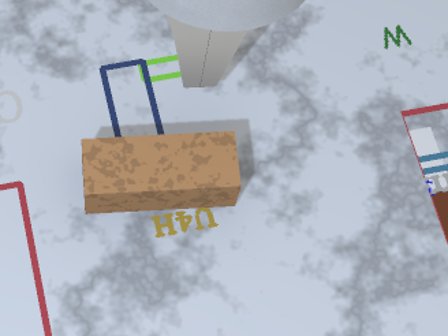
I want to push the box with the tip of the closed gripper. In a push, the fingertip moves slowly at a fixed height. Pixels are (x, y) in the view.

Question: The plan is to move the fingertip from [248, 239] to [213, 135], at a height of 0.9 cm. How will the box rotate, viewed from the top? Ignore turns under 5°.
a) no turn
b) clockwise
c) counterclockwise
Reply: c
